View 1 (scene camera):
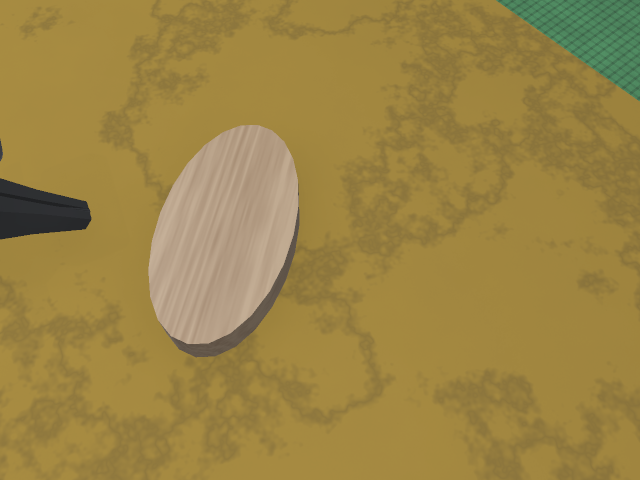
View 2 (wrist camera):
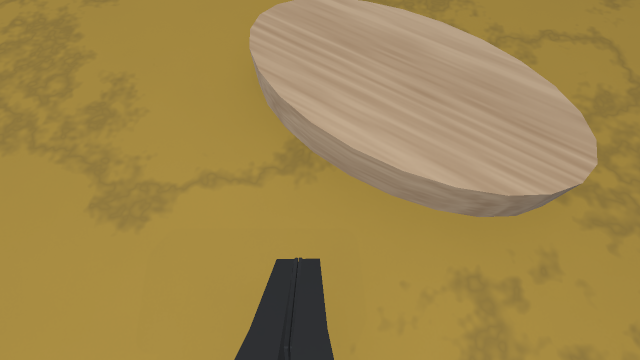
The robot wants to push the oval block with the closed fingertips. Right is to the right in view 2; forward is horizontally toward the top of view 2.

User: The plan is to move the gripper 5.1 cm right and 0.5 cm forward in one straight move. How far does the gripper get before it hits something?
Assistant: All the way

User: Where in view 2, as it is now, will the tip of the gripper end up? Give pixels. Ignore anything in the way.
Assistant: (469, 252)

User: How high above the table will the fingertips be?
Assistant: 1.3 cm

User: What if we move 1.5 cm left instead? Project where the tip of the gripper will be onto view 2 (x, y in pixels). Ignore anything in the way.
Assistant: (249, 269)
